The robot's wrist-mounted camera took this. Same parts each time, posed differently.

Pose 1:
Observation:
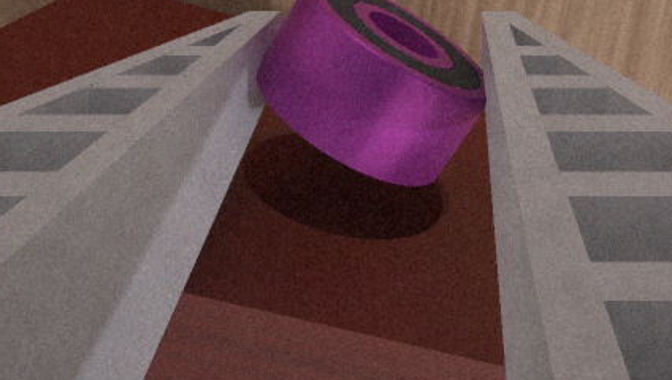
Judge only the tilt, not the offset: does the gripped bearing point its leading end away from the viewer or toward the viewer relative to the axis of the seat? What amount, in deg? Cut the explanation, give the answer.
2 degrees toward
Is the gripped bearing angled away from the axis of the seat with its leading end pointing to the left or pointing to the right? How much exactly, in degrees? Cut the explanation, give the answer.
17 degrees left
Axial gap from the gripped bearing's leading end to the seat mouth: 11.2 mm

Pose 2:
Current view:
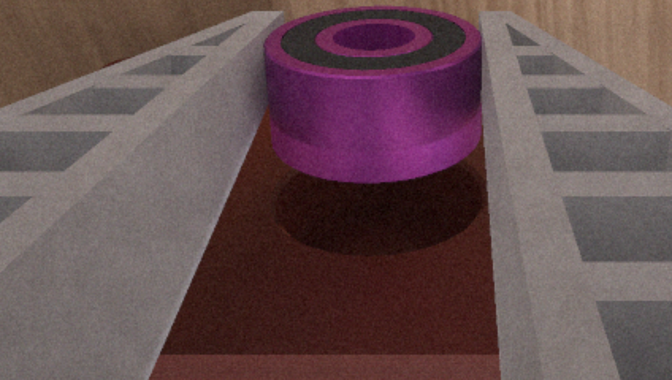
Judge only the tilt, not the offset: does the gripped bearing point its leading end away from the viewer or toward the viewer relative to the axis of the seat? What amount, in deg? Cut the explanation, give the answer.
0 degrees
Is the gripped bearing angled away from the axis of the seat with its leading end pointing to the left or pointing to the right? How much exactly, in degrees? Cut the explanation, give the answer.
0 degrees
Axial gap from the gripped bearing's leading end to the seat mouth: 10.2 mm

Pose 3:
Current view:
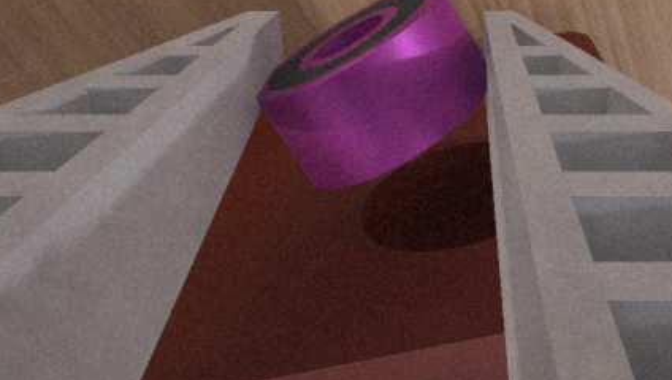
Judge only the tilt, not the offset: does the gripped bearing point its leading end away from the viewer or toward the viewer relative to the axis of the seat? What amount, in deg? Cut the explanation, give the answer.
3 degrees toward
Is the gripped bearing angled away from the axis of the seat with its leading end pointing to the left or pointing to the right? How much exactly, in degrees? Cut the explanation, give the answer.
16 degrees right
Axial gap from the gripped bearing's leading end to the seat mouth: 13.1 mm

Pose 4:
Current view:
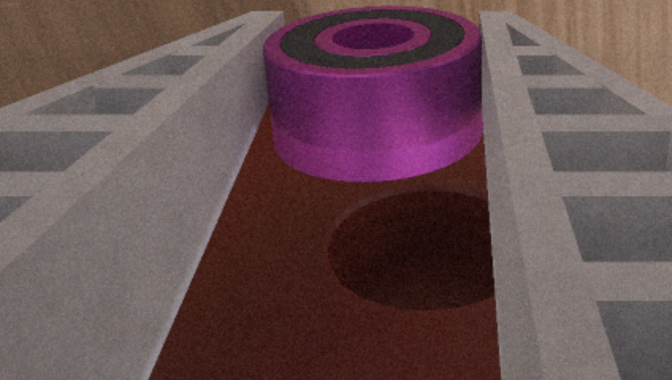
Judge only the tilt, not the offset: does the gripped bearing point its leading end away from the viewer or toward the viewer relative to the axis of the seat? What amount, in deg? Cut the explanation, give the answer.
1 degree toward
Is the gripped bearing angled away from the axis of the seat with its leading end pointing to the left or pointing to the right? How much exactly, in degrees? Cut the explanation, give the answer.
2 degrees right
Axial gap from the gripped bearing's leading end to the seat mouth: 18.5 mm

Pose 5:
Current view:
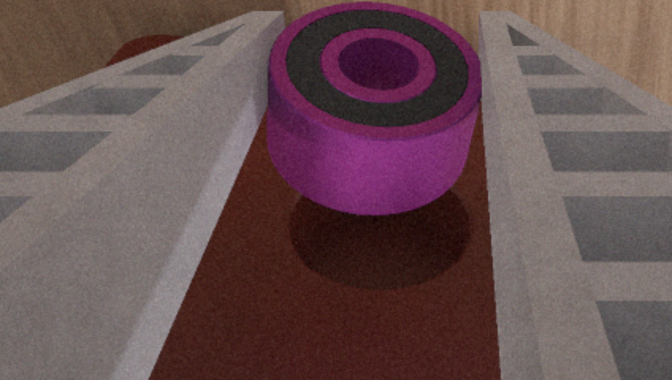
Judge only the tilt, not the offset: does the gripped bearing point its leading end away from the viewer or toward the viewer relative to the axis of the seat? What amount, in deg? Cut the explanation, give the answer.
9 degrees away
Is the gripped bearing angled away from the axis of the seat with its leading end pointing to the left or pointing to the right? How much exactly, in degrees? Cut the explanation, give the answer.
4 degrees left
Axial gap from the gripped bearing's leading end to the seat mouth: 20.7 mm
